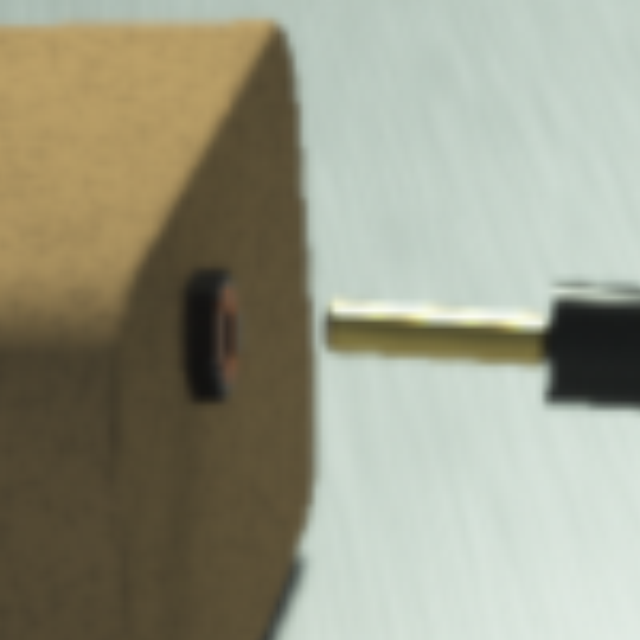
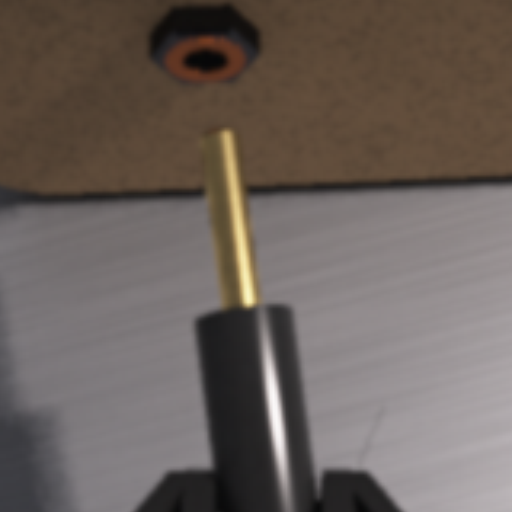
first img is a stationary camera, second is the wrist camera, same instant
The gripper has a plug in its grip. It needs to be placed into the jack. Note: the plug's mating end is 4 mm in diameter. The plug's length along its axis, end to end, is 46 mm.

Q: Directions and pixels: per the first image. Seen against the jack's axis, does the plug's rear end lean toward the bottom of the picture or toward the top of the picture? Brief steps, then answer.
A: Leading end at (324, 327)
20 mm back along its center line: (574, 344)
If it were straight, that would be at (573, 326)
The difference has a component of 18.4 px toward the bottom of the picture
At about 12.68 px/mm, that's 18.4 / 12.68 = 1.5 mm
Its rear end leans asin(1.5 / 20) = 4° that way, so its leading end points toward the top of the picture
=> Down

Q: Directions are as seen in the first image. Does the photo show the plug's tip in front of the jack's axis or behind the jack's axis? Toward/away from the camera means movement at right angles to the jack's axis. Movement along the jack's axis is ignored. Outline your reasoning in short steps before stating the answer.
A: The first image: leading end at (324, 327), jack at (228, 335)
The second image: leading end at (218, 133), jack at (205, 60)
Let g be the gap along the axis, d the offset away from the first image's camera, and s the offset downward in the first image
s ≈ -0.6 mm
In the first image it looks 7.7 mm out along the axis: 0.98 g + 0.19 d = 7.7
In the second image it looks 1.0 mm across the axis (right is positive): 0.95 d - 0.31 s = 1.0
Solving: g = 7.7 mm, d = 0.9 mm
=> Behind

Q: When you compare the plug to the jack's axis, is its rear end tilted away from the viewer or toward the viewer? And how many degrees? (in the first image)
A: Away, 7°
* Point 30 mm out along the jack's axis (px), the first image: (601, 333)
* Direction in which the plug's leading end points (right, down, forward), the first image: [-1.00, -0.08, 0.06]
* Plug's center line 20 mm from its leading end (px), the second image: (246, 337)
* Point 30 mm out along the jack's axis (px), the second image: (217, 358)
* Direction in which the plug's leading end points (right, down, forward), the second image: [-0.13, -0.99, 0.01]
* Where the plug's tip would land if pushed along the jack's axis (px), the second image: (215, 59)
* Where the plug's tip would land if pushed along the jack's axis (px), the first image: (230, 328)
